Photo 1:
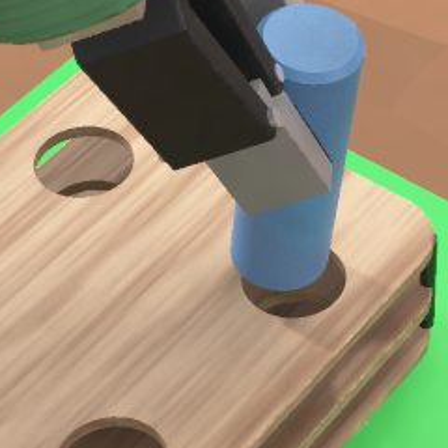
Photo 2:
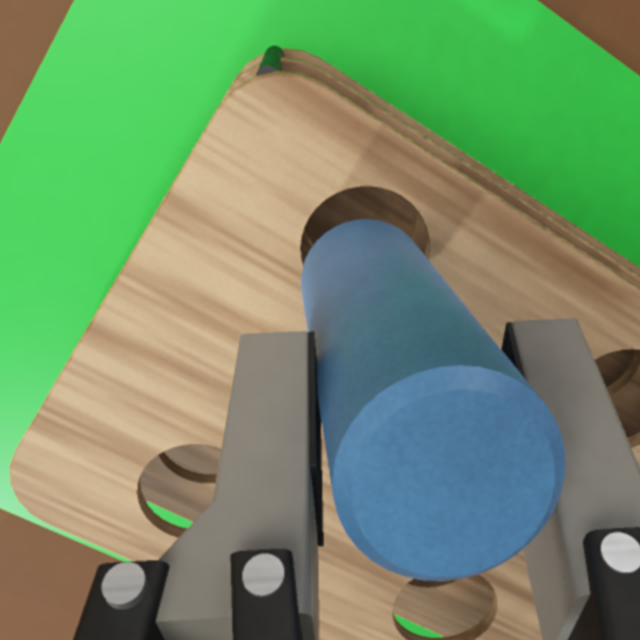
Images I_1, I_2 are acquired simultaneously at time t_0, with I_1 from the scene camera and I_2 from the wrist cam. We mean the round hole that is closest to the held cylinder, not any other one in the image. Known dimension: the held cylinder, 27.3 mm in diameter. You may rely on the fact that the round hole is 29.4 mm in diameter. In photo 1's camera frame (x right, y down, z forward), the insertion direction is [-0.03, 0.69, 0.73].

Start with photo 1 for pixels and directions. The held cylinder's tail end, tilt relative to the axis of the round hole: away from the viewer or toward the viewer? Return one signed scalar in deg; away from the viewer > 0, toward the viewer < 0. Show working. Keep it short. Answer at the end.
Leading end at (278, 255)
50 mm back along its center line: (296, 137)
If it were straight, that would be at (273, 127)
The difference has a component of 9.0 px toward the viewer
At about 2.74 px/mm, that's 9.0 / 2.74 = 3.3 mm
Its tail end leans asin(3.3 / 50) = 4° that way, so its leading end points away from the viewer
=> -4
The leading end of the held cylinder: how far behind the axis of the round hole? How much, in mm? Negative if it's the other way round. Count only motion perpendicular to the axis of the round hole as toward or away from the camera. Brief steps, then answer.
Photo 1: leading end at (278, 255), round hole at (293, 277)
Photo 2: leading end at (363, 278), round hole at (365, 248)
Let g be the gap along the axis, d the offset away from photo 1's camera, and s the offset to the right in photo 1
s ≈ -3.9 mm
In photo 1 it looks 6.2 mm out along the axis: 0.65 g + 0.76 d = 6.2
In photo 2 it looks -1.8 mm across the axis (right is positive): -1.0 d + 0.08 s = -1.8
Solving: g = 7.8 mm, d = 1.5 mm
=> 1.5
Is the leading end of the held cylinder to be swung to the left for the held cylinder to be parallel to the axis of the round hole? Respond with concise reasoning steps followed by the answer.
Leading end at (278, 255)
50 mm back along its center line: (296, 137)
If it were straight, that would be at (273, 127)
The difference has a component of 22.7 px to the right
At about 3.88 px/mm, that's 22.7 / 3.88 = 5.9 mm
Its tail end leans asin(5.9 / 50) = 7° that way, so its leading end points to the left
=> No
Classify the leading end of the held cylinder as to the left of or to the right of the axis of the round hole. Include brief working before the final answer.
Leading end at (278, 255), round hole at (293, 277)
Gap along the axis ≈ 7.9 mm
Pushed straight in, it lands at (279, 274)
Its miss has a component of 14.2 px to the left
Scale that way ≈ 3.59 px/mm
Offset = 14.2 / 3.59 = 4.0 mm
=> Left
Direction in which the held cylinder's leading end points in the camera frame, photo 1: [-0.15, 0.64, 0.75]
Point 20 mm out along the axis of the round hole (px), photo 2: (372, 283)
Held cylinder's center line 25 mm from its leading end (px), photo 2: (379, 314)
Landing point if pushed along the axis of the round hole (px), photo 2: (360, 265)
